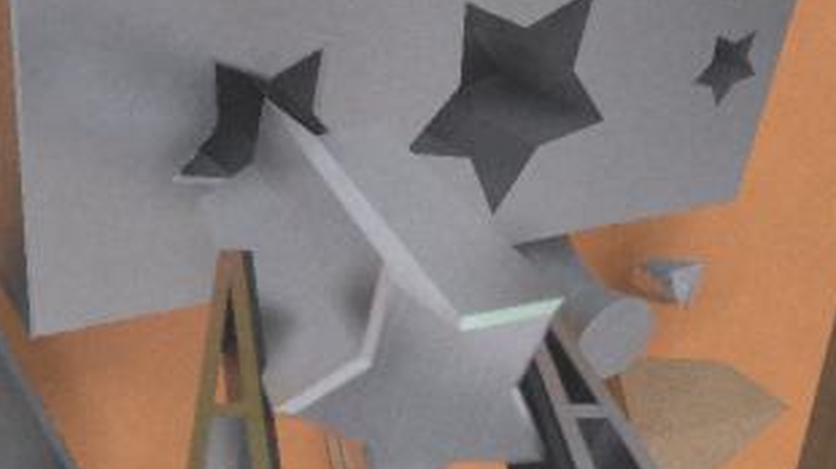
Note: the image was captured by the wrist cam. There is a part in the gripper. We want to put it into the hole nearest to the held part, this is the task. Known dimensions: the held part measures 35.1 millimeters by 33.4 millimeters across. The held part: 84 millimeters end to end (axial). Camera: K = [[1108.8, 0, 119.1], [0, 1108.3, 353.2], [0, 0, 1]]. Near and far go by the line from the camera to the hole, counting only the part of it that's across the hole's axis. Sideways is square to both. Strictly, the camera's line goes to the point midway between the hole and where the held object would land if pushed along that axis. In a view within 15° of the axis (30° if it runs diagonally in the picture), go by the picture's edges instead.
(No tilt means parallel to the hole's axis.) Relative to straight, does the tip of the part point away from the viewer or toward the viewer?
away
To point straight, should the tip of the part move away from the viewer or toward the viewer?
toward
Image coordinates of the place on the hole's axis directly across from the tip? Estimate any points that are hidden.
(304, 163)
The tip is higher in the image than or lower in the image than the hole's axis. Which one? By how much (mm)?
Lower, 4.3 mm
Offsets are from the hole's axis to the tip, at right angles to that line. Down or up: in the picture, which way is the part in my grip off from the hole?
down
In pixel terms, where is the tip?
(297, 187)
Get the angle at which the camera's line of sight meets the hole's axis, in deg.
34 deg
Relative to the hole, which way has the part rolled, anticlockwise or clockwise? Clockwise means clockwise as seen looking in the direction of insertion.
Clockwise
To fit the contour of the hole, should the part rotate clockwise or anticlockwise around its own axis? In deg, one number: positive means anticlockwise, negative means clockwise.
+15
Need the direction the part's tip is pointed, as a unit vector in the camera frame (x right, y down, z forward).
[-0.04, -0.43, 0.90]
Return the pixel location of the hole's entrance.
(267, 135)
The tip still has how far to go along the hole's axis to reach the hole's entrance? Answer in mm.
15.1 mm
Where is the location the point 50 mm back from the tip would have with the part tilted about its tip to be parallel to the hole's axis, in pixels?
(457, 312)
